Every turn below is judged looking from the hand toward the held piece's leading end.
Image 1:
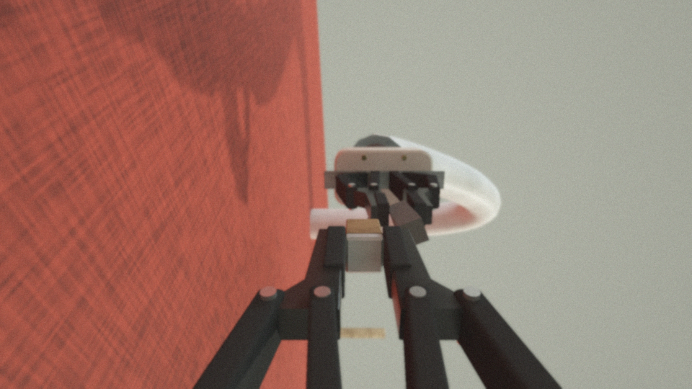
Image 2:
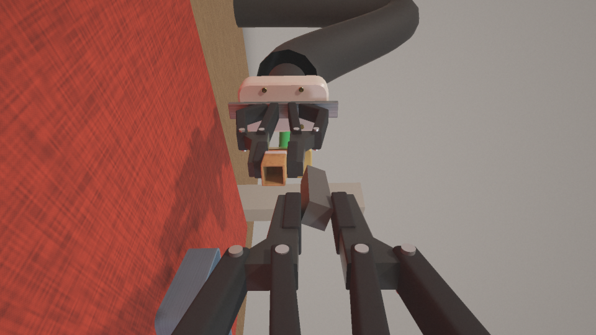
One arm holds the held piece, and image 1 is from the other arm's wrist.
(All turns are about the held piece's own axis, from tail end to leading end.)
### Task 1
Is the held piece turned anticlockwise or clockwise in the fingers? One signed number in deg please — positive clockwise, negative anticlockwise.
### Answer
21
